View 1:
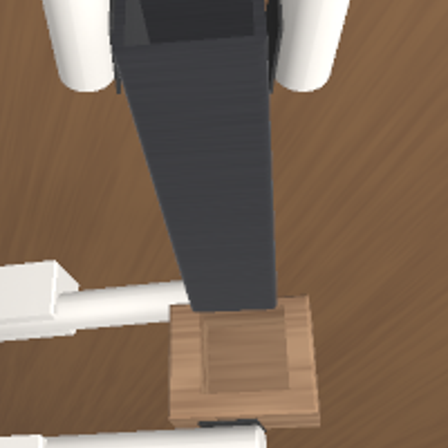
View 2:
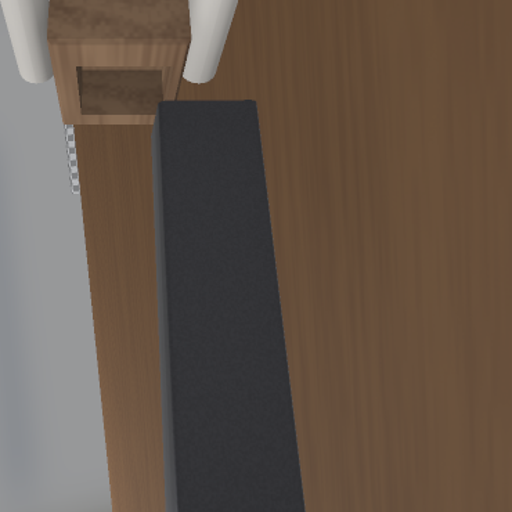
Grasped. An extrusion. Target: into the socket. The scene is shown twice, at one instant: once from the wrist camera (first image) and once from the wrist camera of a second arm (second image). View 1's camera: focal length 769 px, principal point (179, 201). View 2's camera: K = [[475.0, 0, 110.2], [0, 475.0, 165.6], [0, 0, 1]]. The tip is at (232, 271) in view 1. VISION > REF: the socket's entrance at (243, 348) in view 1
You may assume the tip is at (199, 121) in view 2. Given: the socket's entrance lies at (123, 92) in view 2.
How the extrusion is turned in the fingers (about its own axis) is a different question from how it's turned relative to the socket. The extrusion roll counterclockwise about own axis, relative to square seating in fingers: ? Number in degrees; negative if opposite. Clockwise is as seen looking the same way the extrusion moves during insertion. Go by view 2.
0
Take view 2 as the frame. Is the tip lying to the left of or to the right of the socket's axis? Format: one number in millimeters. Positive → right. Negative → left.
24.8
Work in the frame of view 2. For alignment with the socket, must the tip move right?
No
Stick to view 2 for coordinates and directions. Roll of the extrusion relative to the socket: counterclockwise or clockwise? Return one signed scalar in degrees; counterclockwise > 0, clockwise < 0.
0
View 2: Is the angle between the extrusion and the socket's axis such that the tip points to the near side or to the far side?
Near side
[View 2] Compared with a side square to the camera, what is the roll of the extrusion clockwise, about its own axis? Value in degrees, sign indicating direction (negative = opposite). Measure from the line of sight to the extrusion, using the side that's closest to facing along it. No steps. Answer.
12
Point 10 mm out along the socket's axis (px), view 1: (239, 340)
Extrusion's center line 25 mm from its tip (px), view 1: (227, 240)
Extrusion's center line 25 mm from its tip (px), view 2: (205, 194)
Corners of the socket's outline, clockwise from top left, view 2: (75, 66), (174, 66), (163, 114), (81, 114)
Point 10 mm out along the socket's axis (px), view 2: (124, 118)
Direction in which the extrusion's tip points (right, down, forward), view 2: [-0.01, -0.95, 0.33]
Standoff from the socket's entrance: 11.7 mm
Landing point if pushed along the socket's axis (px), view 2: (197, 90)
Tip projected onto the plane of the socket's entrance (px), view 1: (237, 283)
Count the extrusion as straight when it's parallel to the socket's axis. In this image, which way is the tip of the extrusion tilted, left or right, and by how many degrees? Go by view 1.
Left, 4 degrees
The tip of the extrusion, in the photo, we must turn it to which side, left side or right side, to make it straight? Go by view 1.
right
